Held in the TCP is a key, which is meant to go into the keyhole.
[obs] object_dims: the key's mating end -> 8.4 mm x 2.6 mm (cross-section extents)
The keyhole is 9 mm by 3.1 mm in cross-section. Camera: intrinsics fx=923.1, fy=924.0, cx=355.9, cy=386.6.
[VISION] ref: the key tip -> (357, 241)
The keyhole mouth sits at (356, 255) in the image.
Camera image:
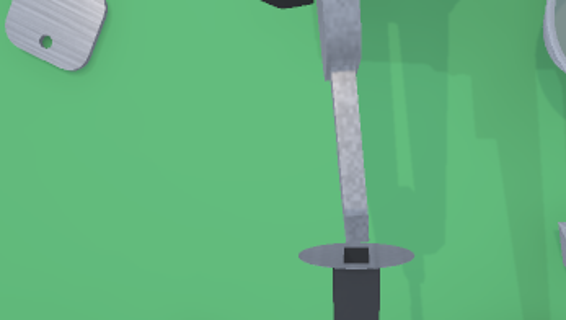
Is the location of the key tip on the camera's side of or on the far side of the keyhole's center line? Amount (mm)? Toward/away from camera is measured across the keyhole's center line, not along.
camera's side, 7.7 mm

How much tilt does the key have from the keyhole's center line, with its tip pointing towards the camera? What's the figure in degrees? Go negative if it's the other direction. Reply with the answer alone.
+10

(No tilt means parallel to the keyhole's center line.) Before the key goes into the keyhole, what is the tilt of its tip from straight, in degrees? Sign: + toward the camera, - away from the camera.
+10°

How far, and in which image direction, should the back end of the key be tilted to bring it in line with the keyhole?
5° to the right

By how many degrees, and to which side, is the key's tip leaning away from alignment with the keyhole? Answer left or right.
5 degrees, right

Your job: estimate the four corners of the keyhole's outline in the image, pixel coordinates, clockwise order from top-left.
(344, 247), (368, 247), (369, 263), (343, 263)

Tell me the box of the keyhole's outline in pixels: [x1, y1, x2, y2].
[343, 247, 369, 263]

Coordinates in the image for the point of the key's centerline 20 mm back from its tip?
(340, 59)

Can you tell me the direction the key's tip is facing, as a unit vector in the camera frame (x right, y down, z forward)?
[0.09, 0.98, 0.19]

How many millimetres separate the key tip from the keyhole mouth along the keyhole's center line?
3.3 mm

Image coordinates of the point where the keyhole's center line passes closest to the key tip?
(356, 228)

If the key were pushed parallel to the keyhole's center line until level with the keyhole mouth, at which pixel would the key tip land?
(357, 270)

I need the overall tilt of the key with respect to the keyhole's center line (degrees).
11°
